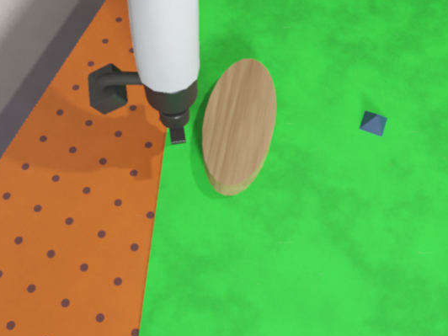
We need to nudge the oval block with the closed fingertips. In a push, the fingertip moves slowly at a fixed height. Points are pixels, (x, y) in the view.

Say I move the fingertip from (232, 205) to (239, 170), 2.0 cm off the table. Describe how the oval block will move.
It slides along with almost no turn.
